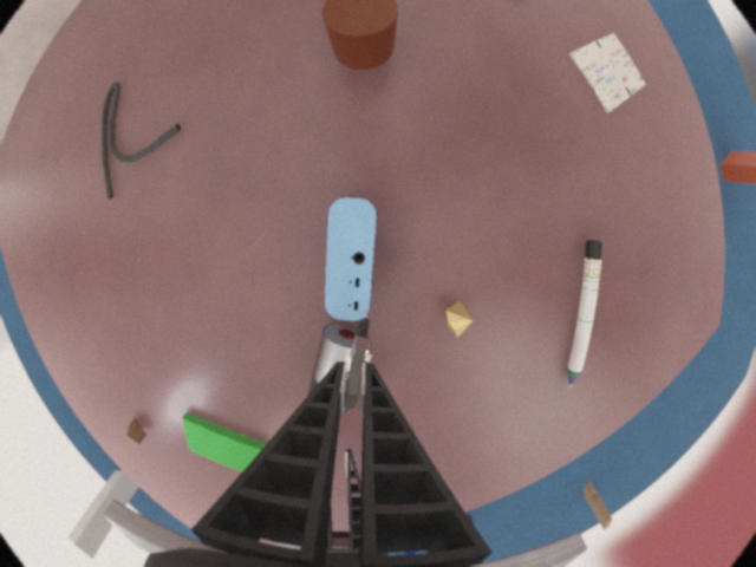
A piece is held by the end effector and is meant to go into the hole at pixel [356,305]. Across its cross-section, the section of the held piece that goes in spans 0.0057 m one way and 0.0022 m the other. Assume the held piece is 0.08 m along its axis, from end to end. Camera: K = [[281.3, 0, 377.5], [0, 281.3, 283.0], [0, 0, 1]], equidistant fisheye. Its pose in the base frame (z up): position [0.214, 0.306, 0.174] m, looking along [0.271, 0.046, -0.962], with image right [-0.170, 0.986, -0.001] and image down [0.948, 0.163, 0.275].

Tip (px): (365, 318)
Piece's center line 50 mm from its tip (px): (357, 360)
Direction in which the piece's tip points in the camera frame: [0.03, -0.27, 0.96]
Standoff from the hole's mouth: 4.9 mm
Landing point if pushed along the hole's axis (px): (365, 315)
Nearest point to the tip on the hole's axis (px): (355, 308)
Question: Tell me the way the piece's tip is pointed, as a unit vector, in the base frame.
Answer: [0.00, 0.02, -1.00]
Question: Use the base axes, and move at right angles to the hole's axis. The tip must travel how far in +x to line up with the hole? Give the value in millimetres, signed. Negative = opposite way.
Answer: -5.3
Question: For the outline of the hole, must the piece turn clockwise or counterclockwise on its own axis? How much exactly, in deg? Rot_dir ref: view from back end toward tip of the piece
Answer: Can't tell exactly from this view: probably between 1° counterclockwise and 34° counterclockwise. A closer look or another angle would help.
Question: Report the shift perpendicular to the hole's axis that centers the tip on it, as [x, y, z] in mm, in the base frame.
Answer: [-5.3, -6.9, 0.0]
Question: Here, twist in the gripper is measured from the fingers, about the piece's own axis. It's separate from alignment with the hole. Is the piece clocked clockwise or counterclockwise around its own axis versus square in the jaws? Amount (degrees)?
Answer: Hard to tell from this view: probably between 26° clockwise and 8° counterclockwise. I'd look again from closer, or from another side.
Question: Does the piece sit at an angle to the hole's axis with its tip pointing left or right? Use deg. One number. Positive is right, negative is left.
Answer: 1
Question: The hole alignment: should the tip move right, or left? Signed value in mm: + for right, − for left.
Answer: -6.9
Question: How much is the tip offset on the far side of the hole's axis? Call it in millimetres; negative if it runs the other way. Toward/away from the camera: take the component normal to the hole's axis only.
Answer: 5.3
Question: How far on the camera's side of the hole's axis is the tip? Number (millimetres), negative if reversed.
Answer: -5.3
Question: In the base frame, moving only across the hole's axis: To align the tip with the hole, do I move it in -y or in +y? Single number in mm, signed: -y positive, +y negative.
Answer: 6.9
